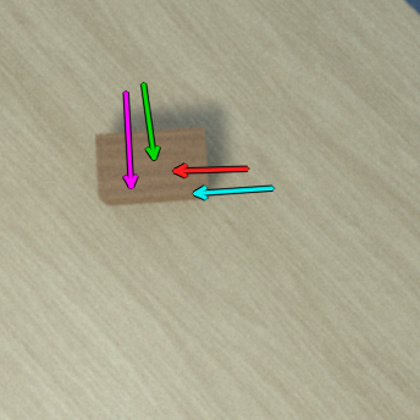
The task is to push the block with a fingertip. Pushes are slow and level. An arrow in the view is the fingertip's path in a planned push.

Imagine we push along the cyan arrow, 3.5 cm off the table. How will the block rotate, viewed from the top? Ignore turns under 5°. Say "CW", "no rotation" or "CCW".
CW
